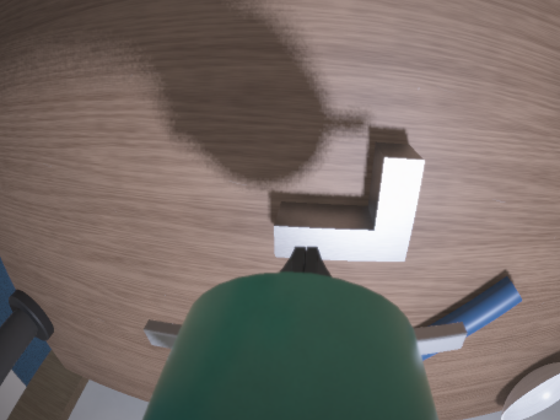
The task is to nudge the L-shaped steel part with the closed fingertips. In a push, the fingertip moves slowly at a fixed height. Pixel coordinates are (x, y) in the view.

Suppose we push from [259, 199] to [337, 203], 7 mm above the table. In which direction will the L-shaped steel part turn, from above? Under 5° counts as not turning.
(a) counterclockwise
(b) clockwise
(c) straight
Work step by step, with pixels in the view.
In the view, it goes mostly right.
The center of mass is at [359, 215]. Projected to the push's height, it's at [357, 209].
The push's line passes through the center of mass.
Pushing right, through the center of mass, slides it with almost no turn.
Answer: c
